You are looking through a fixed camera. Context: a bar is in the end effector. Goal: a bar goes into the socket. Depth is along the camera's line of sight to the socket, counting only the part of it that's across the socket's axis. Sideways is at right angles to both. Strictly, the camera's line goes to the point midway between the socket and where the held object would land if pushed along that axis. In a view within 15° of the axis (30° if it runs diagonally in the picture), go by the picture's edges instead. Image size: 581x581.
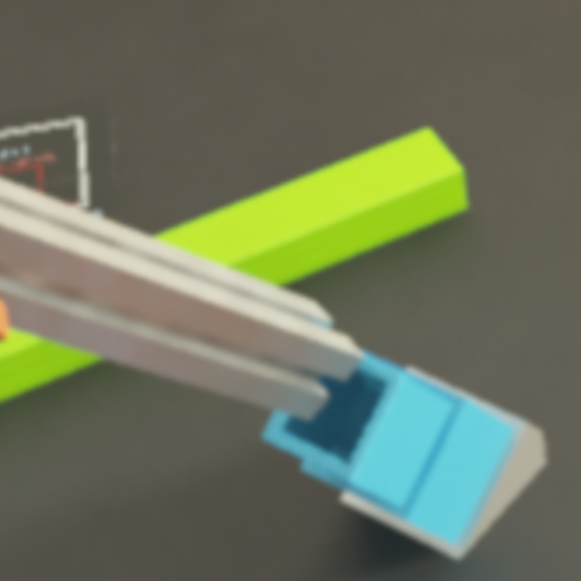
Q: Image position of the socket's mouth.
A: (332,406)
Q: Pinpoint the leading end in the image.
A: (312,361)
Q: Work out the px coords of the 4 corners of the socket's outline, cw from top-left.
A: (318,351), (386,383), (346,462), (278,429)
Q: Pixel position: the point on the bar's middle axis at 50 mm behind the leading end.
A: (158,307)
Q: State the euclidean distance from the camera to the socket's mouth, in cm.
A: 43.6 cm
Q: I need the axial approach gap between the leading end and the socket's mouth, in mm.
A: 3 mm
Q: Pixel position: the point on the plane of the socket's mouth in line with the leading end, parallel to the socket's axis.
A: (319,365)
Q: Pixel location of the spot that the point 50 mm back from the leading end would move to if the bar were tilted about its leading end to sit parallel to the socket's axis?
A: (170,280)
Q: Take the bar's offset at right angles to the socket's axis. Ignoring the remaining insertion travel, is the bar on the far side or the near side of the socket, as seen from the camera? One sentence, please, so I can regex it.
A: It is on the far side.
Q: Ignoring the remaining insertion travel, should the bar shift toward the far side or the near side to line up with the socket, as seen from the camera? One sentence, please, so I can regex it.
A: It should shift toward the near side.
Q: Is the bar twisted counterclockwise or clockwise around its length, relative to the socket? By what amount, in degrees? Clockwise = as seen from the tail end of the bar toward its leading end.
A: clockwise, 20°
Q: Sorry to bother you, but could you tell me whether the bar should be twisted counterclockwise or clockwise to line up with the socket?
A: Counterclockwise
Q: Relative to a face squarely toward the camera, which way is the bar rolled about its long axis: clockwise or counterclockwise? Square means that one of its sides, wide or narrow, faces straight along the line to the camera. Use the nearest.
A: clockwise
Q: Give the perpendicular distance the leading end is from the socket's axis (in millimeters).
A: 8 mm
